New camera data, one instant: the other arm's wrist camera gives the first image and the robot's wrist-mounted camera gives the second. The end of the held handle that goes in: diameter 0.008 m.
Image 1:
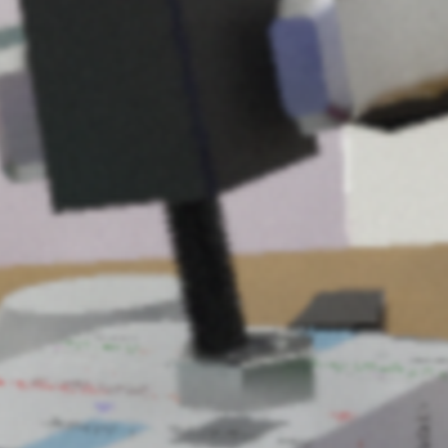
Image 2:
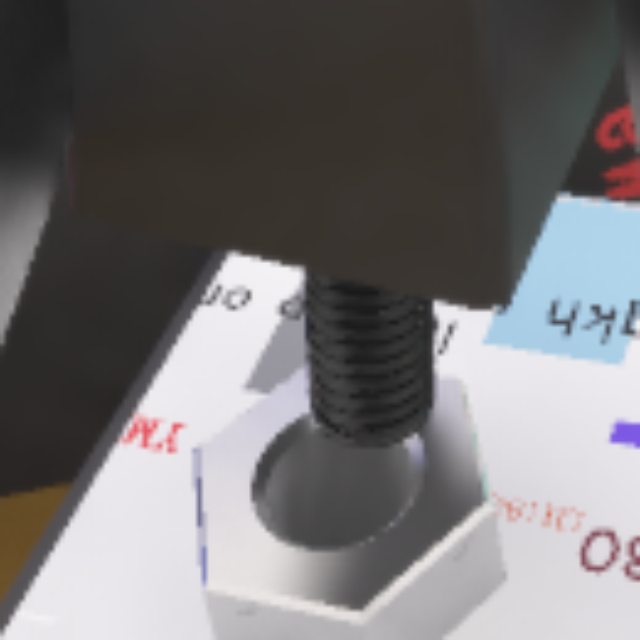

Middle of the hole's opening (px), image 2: [338, 473]
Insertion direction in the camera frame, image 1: [0.08, 0.97, 0.24]
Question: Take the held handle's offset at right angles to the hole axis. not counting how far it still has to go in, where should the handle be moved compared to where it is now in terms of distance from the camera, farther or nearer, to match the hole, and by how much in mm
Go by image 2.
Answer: nearer, 4 mm
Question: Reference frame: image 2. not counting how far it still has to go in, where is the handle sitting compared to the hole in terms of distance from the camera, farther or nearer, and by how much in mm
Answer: farther, 4 mm
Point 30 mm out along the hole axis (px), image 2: [255, 68]
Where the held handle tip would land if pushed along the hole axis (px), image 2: [374, 409]
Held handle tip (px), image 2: [372, 402]
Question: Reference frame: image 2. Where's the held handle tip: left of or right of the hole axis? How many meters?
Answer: Right, 0.003 m
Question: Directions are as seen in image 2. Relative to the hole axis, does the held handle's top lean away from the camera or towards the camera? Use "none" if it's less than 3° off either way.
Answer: none
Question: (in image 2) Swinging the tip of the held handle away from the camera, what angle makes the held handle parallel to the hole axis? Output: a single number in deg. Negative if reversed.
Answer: 1
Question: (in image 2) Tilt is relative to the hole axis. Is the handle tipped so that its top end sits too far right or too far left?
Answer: right
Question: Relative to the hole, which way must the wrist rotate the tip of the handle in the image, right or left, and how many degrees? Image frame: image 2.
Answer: Right, 7 degrees
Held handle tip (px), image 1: [221, 350]
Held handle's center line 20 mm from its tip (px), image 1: [190, 195]
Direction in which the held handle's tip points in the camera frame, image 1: [0.20, 0.95, 0.23]
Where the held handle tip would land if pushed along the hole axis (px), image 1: [221, 354]
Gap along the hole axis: 0.001 m
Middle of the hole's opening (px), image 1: [245, 346]
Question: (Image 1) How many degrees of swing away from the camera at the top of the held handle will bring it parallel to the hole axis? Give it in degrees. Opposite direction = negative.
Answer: 0
